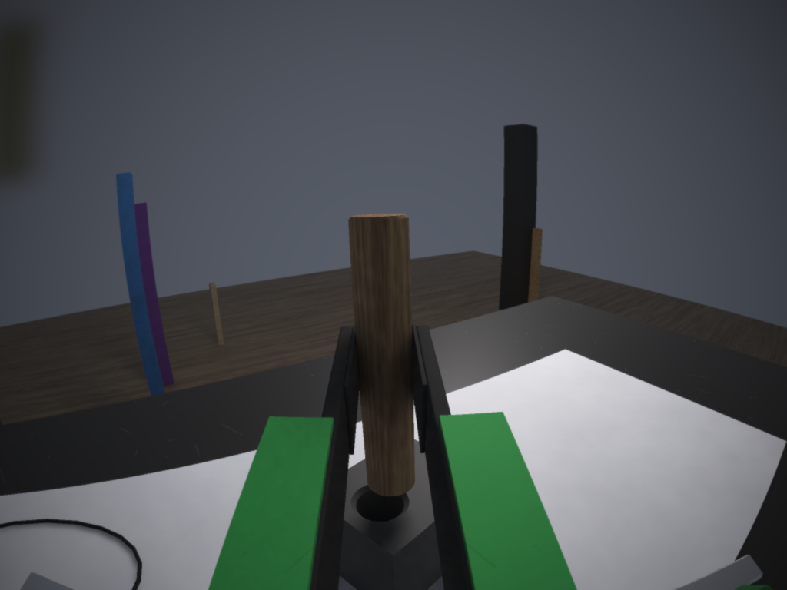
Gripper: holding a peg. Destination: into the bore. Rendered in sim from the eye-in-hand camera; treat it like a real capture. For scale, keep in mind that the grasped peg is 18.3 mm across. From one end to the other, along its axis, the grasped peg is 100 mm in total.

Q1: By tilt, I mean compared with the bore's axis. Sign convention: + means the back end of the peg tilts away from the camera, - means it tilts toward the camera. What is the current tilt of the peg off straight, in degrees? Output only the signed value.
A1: +2

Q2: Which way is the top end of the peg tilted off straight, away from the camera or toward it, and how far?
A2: Away from the camera, 2 degrees

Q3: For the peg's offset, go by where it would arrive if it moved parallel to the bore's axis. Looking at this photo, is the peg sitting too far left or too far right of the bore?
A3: It's sitting too far right.

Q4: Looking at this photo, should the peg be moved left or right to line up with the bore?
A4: It should be moved left.
